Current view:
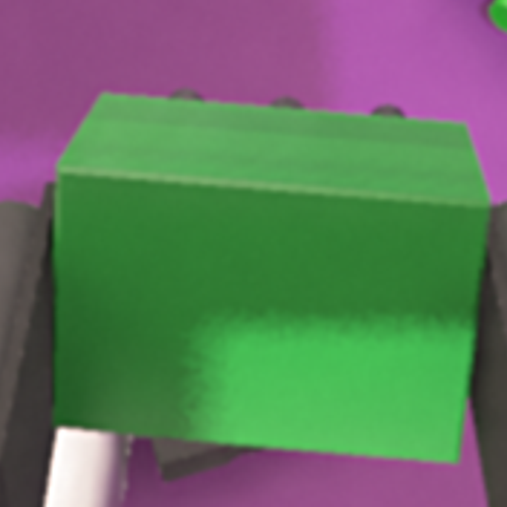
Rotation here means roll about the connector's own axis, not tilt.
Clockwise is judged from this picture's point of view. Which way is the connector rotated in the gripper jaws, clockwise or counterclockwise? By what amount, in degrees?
Clockwise, 4°
